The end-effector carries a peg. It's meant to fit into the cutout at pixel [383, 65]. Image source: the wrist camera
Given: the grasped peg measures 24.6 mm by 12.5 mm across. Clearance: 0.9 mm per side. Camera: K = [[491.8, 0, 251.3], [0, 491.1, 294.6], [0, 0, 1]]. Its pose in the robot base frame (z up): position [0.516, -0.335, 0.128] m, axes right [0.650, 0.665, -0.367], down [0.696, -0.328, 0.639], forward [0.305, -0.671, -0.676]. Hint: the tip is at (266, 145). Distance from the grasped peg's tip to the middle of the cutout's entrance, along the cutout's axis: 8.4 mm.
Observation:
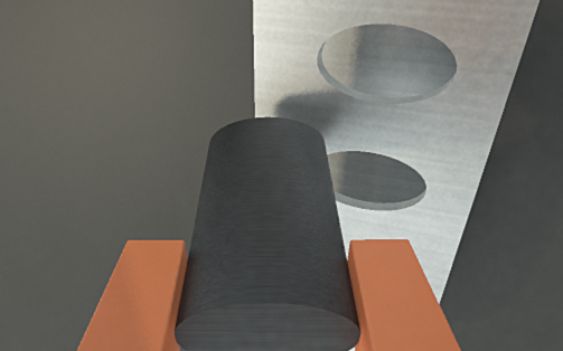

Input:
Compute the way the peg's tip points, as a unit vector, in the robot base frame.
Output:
[-0.24, -0.25, -0.94]
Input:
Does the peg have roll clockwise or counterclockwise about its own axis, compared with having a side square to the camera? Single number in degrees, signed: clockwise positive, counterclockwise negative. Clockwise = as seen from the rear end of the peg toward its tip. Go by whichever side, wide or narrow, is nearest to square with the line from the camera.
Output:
0
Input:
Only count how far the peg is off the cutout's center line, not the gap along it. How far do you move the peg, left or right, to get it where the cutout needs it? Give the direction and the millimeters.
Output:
20.4 mm right
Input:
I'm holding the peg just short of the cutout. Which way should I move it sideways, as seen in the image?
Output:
Right.
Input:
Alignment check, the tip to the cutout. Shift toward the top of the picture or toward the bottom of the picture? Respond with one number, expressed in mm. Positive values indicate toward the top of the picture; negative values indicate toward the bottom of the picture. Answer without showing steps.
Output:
16.2
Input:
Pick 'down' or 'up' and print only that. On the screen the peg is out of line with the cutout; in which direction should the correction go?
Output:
up
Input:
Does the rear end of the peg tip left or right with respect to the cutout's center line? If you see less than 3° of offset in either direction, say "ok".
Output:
right
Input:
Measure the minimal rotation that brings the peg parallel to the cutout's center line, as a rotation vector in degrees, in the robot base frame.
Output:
[15, -14, 0]
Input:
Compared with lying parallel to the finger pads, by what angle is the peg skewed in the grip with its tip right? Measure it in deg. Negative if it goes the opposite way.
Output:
0
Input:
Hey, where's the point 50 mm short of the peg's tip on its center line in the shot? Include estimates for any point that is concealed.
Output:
(266, 311)
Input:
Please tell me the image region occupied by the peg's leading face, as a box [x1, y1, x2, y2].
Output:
[209, 117, 324, 171]
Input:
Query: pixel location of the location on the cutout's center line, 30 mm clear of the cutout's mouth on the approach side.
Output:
(346, 130)
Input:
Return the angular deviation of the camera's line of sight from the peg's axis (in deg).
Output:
26°
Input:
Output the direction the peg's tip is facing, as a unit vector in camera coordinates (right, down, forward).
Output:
[0.02, -0.68, 0.73]
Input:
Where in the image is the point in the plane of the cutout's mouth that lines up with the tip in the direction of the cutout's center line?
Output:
(279, 129)
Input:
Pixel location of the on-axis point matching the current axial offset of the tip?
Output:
(375, 80)
